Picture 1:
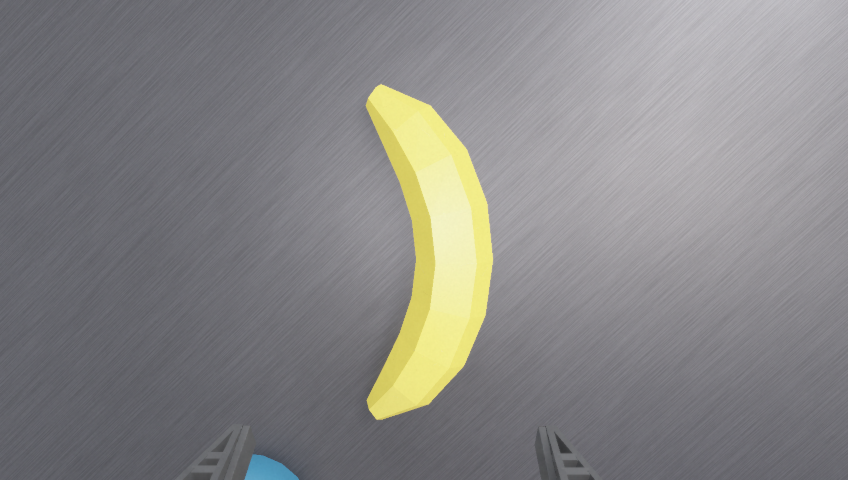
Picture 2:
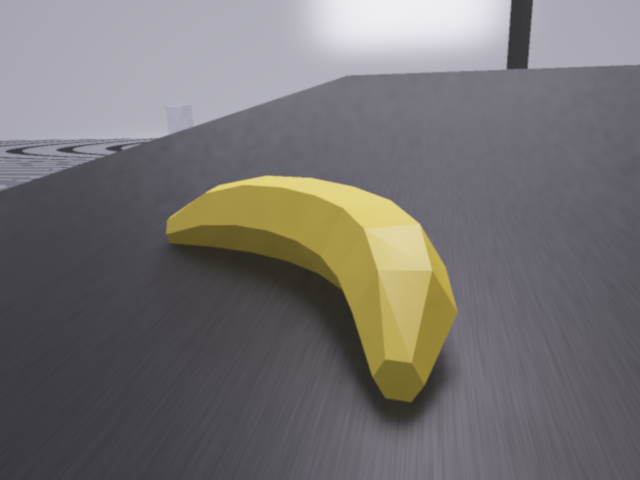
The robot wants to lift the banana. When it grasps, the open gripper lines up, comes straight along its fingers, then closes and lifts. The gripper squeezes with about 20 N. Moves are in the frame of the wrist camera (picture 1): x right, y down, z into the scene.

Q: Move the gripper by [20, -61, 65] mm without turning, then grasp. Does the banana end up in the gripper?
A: Yes
